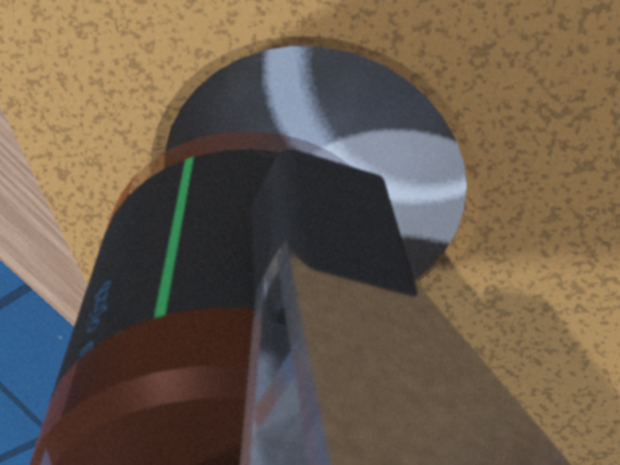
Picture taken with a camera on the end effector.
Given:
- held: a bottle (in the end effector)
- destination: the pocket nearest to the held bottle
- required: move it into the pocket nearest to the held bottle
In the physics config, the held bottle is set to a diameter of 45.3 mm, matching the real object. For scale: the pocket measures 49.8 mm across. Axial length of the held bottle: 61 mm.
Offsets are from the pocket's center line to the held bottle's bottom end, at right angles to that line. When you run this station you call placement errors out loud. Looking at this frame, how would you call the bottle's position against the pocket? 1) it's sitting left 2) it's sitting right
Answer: 1
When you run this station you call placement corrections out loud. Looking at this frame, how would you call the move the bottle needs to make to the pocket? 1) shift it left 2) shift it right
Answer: 2
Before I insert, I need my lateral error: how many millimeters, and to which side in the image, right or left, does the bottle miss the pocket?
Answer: 6 mm, left
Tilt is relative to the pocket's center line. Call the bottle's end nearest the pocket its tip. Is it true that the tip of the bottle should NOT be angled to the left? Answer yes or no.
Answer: yes
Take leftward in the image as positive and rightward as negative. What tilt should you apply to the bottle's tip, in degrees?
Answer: -11°
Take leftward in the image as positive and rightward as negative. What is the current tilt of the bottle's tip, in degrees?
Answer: 11°
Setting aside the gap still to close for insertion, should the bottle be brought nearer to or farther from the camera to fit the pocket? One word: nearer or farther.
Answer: nearer
